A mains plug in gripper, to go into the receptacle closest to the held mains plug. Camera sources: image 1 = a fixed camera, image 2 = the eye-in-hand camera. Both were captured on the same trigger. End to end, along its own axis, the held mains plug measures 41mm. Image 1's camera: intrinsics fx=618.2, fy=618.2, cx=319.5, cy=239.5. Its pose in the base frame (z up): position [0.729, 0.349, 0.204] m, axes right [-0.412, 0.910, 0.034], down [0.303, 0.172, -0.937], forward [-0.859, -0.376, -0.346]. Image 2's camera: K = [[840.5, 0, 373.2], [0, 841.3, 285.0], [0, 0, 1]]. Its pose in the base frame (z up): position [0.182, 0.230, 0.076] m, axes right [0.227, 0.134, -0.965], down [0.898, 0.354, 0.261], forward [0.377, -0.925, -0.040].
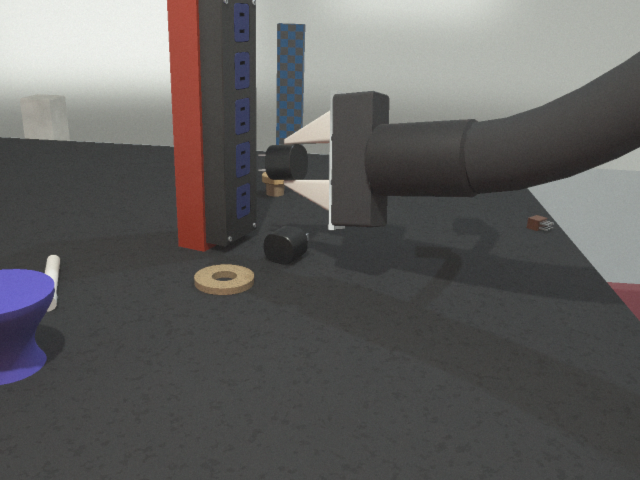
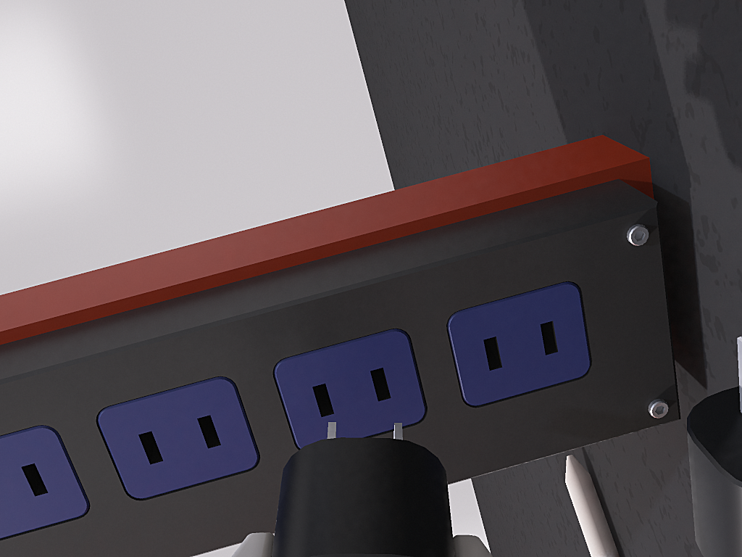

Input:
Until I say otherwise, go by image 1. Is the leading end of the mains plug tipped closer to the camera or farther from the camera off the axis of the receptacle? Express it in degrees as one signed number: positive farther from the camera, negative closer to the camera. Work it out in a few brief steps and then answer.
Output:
If it were straight, the mains plug would be seen about 61° from end-on
It's seen about 51° from end-on
Its tail end leans 61 - 51 = 10° closer to the camera, so its leading end points farther from the camera
=> 10
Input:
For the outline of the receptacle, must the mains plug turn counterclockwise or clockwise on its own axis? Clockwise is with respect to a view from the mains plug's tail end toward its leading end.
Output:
counterclockwise
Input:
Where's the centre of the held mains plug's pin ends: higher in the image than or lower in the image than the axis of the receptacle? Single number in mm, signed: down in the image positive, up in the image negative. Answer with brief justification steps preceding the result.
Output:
Leading end at (260, 162), receptacle at (243, 159)
Gap along the axis ≈ 17.3 mm
Pushed straight in, it lands at (243, 160)
Its miss has a component of 0.7 px down in the image
Scale that way ≈ 1.15 px/mm
Offset = 0.7 / 1.15 = 0.6 mm
=> 0.6
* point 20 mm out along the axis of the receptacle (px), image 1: (263, 162)
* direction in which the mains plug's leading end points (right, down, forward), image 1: [-0.83, -0.05, 0.55]
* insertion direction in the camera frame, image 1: [-0.91, -0.17, 0.38]
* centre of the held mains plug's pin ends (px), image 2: (365, 433)
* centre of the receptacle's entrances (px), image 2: (352, 392)
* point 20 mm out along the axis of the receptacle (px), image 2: (363, 441)
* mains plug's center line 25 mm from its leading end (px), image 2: (363, 532)
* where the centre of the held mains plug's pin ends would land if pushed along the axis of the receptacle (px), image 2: (355, 391)
